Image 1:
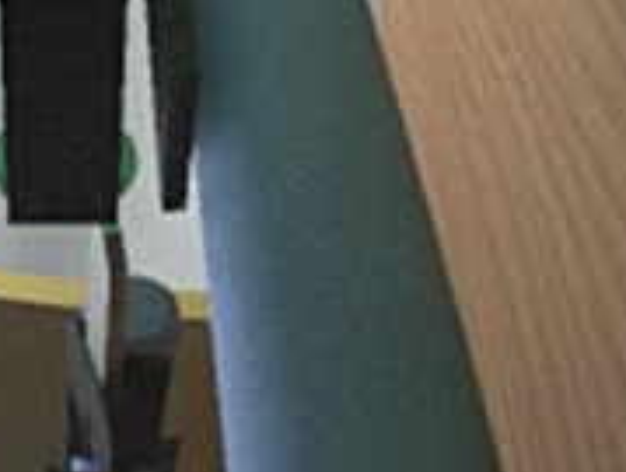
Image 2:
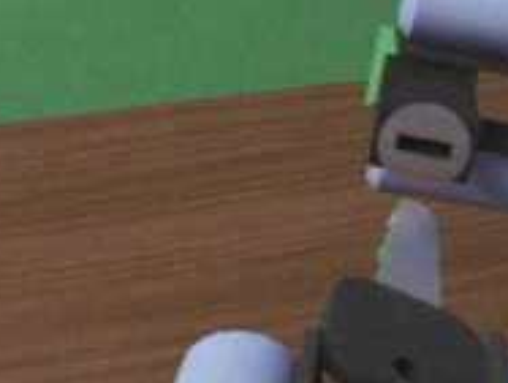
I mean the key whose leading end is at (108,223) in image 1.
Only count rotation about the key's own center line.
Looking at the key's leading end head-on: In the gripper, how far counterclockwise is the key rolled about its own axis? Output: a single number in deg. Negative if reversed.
25

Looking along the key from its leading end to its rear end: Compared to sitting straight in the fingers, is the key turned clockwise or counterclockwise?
Counterclockwise

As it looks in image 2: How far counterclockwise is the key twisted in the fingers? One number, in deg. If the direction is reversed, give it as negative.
-25

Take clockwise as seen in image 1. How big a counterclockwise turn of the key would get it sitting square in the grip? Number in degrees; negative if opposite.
-25
